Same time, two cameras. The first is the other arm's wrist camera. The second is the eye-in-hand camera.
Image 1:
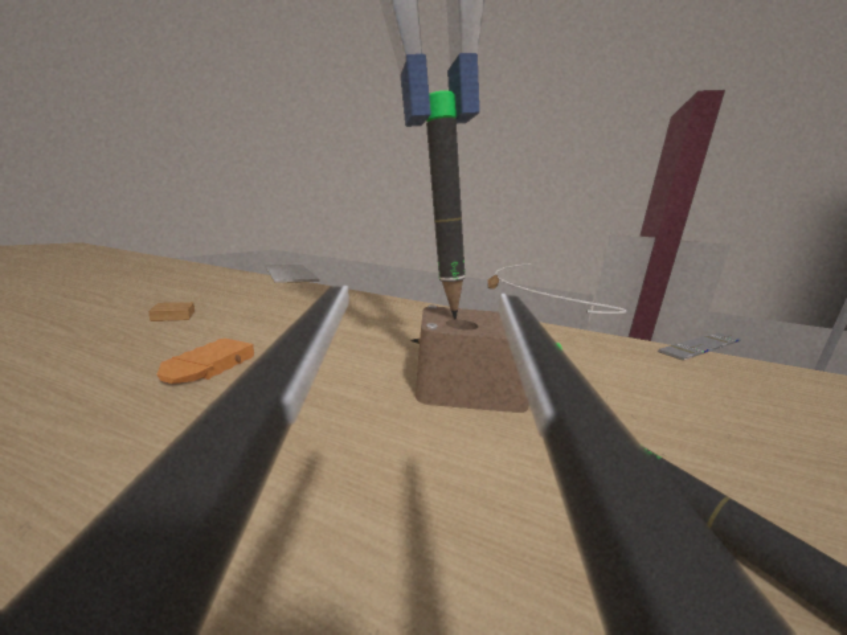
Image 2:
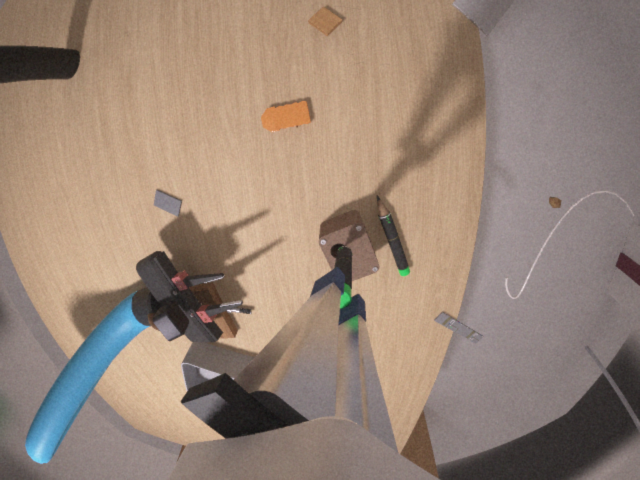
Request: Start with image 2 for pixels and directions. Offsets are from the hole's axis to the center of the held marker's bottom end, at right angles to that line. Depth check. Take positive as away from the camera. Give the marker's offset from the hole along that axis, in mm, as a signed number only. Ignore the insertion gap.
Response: -5.6
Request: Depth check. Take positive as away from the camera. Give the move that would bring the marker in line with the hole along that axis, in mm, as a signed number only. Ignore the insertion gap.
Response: +5.6
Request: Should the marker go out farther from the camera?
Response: Yes
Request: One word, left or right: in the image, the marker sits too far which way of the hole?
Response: right
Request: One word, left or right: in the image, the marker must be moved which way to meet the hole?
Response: left
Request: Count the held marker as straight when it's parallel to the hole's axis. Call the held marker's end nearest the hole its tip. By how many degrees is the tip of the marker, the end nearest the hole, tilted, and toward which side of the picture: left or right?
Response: 4.1° to the right
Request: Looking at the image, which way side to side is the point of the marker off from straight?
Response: Right
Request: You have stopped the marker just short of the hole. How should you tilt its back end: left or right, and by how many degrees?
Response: Right, 4.1°
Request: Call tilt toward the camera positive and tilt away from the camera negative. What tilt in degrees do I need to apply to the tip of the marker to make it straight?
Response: +9.2°
